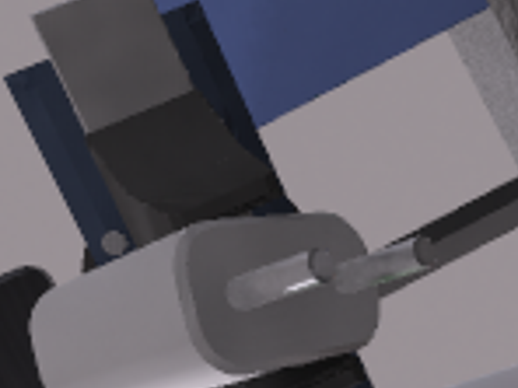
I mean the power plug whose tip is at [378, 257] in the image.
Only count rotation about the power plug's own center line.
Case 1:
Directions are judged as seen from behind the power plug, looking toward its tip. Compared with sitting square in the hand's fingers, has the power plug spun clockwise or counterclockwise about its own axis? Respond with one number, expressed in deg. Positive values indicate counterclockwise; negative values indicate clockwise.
+15

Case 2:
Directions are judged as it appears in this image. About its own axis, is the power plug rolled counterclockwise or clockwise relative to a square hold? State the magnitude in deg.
15 deg clockwise

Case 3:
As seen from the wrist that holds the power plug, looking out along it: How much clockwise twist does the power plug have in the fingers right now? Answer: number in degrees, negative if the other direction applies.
-15

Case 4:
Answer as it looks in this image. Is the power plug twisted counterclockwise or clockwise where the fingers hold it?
Clockwise
